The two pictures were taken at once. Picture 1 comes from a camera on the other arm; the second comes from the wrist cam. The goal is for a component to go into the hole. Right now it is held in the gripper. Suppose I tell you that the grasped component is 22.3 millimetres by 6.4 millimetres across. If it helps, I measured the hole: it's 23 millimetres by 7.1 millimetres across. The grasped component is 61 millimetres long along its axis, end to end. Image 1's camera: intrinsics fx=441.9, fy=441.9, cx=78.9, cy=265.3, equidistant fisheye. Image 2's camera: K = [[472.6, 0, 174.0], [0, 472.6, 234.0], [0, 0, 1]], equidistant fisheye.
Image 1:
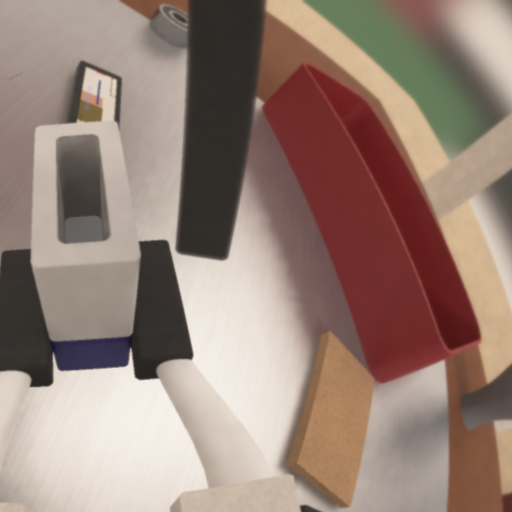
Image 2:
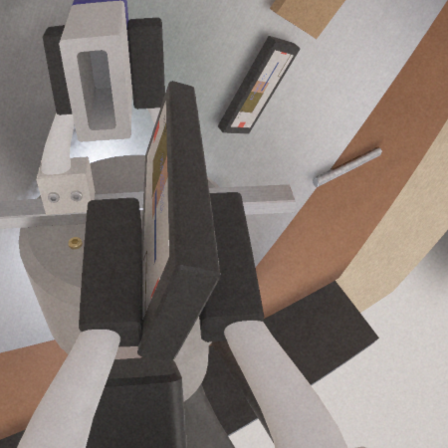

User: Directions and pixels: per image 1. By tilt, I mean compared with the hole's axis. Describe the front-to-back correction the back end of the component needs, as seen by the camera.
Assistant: Leaning toward the camera
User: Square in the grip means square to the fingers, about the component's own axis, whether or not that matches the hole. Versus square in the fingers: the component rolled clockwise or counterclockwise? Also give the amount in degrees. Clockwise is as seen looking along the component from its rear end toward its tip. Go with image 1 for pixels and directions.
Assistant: clockwise, 19°
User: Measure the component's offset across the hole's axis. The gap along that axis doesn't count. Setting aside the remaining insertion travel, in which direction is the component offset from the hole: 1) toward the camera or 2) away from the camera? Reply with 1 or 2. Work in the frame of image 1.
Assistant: 1
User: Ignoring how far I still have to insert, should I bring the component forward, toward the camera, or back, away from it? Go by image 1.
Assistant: I should bring it back.
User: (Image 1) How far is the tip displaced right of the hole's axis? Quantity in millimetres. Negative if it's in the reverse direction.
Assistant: 18
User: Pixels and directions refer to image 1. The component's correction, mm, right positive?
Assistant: -18 mm
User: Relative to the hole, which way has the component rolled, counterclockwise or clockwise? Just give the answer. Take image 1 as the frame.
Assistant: clockwise
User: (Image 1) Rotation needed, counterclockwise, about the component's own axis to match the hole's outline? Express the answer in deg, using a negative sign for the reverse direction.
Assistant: 19
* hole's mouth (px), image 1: x=80, y=182
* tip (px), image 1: x=208, y=201
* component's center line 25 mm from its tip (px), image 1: x=225, y=16
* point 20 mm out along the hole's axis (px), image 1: x=71, y=61
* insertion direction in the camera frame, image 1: [0.05, 0.58, 0.81]
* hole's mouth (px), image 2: x=97, y=92
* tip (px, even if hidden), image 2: x=169, y=122
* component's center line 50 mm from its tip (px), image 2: x=173, y=269
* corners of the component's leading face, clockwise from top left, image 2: x=171, y=81, x=193, y=87, x=167, y=159, x=146, y=154
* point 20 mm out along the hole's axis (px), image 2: x=90, y=143
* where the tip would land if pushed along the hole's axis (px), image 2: x=168, y=115
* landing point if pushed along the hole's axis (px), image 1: x=204, y=216
